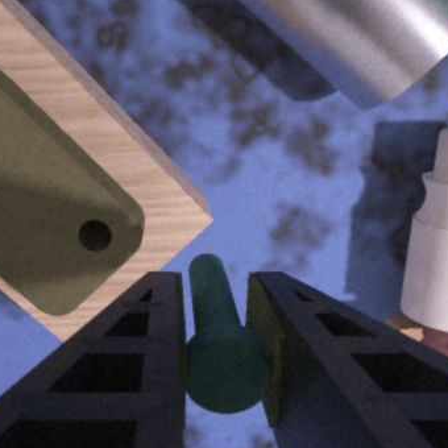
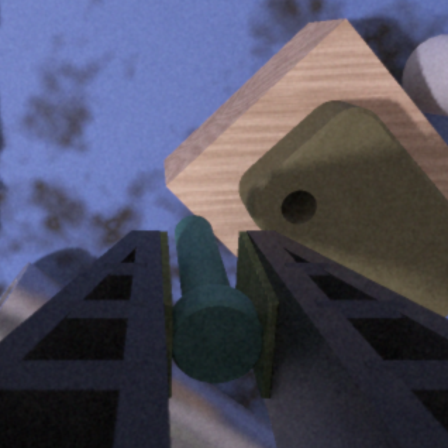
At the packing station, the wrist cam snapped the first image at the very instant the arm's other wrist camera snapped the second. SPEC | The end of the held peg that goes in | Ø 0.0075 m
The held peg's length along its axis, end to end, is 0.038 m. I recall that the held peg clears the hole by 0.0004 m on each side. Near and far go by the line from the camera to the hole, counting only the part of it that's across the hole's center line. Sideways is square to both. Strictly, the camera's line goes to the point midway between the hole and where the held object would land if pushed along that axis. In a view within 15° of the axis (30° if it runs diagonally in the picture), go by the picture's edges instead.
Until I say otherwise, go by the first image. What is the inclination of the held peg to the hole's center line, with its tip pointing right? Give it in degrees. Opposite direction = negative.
0
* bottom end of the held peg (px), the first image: (206, 270)
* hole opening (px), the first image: (95, 235)
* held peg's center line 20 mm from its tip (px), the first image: (215, 315)
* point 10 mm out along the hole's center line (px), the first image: (88, 249)
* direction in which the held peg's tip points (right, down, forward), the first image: [0.00, -0.34, 0.94]
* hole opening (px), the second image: (298, 207)
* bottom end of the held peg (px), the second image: (193, 233)
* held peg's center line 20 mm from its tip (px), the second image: (203, 279)
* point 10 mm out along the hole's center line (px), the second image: (311, 222)
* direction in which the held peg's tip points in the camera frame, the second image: [0.00, -0.31, 0.95]
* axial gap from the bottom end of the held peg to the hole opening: 19 mm
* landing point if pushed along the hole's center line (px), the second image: (187, 203)
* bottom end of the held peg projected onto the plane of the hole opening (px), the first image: (200, 239)
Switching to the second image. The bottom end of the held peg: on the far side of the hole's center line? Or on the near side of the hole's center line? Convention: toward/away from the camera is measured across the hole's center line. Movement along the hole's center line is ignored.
near side
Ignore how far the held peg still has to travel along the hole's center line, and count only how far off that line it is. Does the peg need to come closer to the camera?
No.
